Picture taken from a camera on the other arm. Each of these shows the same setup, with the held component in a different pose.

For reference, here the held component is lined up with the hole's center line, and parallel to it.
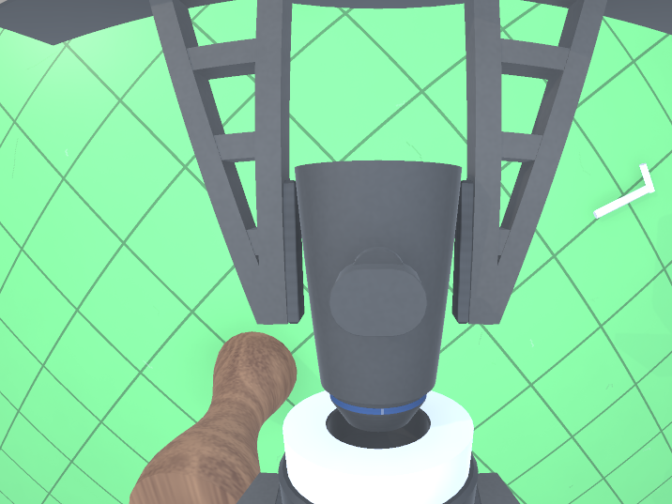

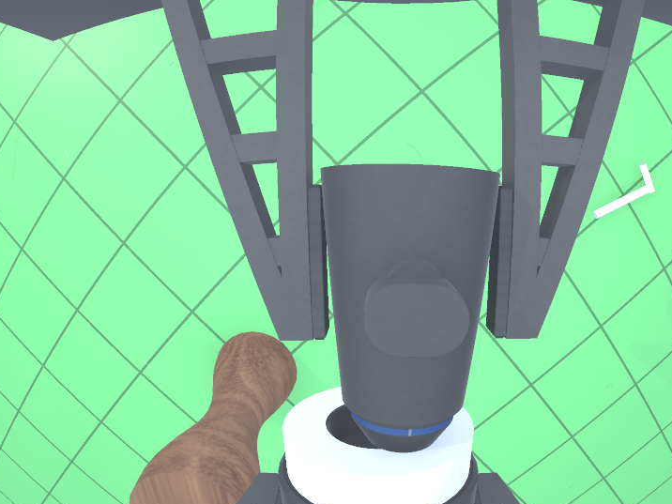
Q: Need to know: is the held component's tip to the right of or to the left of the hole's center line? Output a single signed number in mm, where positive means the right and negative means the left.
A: 3.5

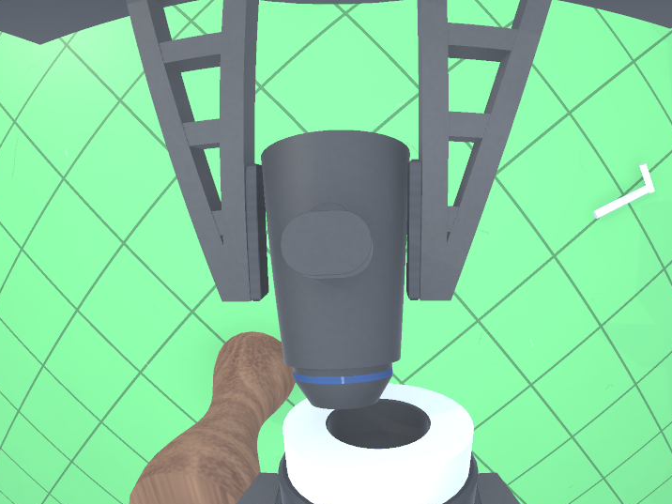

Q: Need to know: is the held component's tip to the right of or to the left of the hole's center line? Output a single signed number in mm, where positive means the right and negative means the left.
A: -5.1

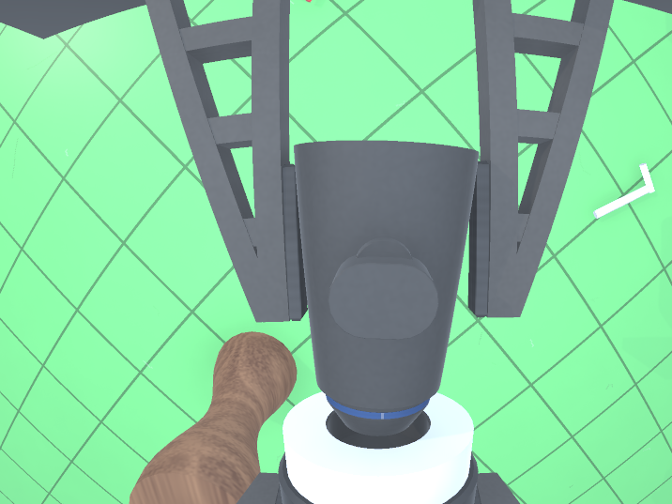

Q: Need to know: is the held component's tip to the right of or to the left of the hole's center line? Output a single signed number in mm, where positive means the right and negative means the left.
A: -0.2
